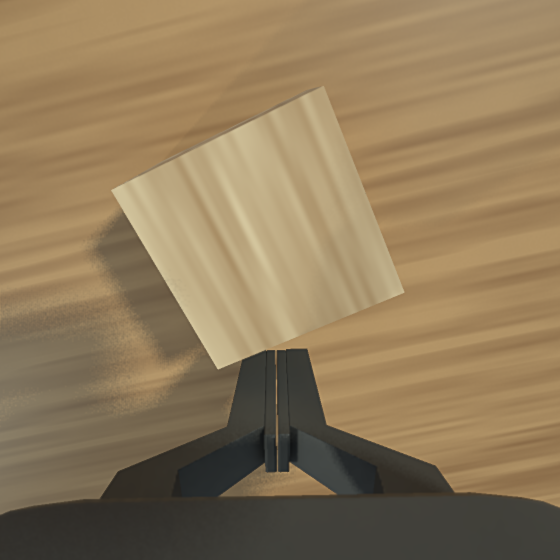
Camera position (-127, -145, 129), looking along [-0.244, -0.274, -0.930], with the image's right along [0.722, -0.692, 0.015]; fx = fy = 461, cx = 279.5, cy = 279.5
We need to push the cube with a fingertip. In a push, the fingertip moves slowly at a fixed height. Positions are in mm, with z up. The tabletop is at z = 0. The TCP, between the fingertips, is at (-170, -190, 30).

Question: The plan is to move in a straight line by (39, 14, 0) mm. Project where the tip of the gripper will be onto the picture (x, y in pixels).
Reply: (358, 220)

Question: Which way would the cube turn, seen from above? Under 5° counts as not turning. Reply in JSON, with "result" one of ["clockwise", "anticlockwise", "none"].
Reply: {"result": "anticlockwise"}

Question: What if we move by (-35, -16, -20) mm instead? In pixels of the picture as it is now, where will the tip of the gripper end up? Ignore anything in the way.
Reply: (232, 428)
